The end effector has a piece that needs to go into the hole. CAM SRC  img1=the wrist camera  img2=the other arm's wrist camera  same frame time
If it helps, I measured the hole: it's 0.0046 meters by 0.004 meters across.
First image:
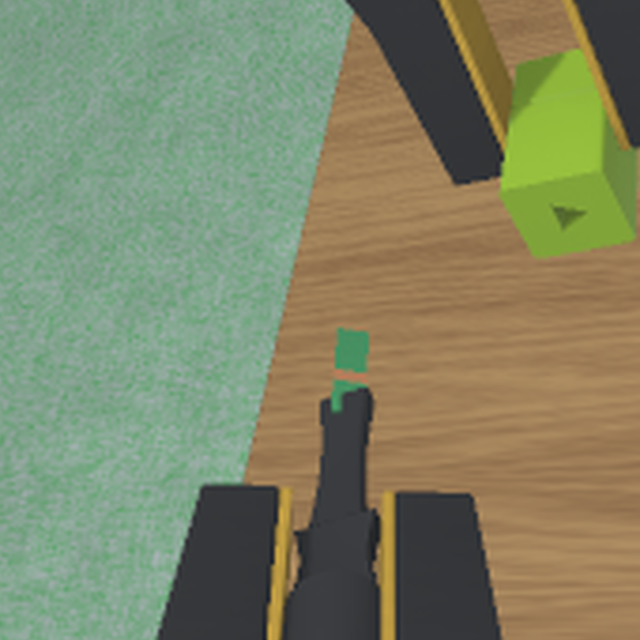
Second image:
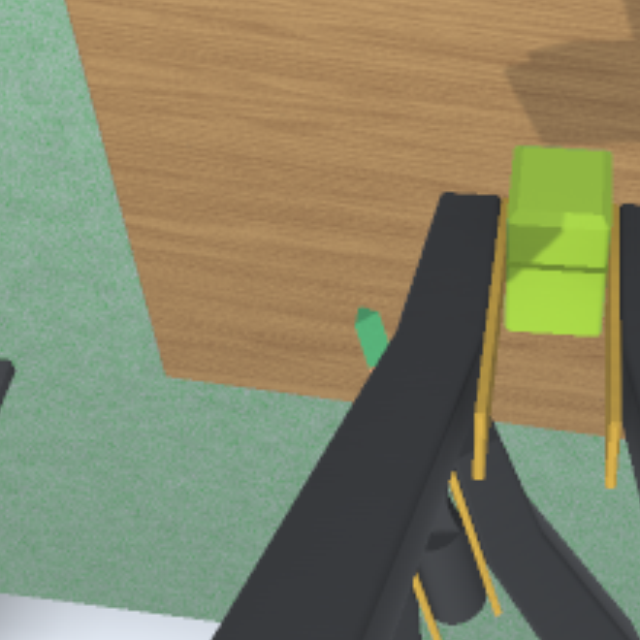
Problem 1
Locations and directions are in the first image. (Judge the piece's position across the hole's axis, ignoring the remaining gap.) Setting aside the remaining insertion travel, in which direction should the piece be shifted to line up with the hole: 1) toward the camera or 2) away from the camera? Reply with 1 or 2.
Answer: 1
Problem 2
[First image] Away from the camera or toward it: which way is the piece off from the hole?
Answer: away
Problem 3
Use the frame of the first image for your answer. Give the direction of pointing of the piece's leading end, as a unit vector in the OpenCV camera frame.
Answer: [0.02, -0.35, 0.94]
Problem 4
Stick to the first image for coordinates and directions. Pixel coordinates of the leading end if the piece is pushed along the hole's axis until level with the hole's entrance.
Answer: (366, 266)
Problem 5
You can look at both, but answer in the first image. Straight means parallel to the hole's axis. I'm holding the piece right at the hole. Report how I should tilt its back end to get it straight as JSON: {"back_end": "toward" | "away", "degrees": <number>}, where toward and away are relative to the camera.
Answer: {"back_end": "away", "degrees": 18.5}
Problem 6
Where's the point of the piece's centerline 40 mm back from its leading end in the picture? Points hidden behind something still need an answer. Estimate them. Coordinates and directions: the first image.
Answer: (336, 576)
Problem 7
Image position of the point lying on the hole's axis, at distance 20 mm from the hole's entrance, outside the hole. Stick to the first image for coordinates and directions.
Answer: (555, 352)
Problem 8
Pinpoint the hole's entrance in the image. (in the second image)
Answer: (555, 292)
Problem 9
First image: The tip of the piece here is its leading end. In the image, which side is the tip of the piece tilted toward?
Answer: Left
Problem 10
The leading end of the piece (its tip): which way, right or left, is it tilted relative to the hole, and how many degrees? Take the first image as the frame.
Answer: Left, 6.2°
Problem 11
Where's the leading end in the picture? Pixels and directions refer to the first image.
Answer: (351, 337)
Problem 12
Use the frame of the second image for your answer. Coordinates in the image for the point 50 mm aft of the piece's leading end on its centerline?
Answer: (443, 556)
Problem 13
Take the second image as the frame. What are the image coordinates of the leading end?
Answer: (363, 314)
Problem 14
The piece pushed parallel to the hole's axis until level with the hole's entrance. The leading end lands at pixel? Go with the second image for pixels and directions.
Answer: (359, 267)
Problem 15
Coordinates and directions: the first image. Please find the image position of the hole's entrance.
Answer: (567, 216)
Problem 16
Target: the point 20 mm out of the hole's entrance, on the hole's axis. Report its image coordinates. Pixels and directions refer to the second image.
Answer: (550, 373)
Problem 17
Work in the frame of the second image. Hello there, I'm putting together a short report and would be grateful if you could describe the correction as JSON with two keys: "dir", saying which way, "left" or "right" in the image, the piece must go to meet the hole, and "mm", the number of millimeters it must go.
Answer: {"dir": "right", "mm": 27.2}
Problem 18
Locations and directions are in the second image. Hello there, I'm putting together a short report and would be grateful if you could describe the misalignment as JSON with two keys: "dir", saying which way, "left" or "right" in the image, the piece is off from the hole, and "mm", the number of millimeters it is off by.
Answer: {"dir": "left", "mm": 27.2}
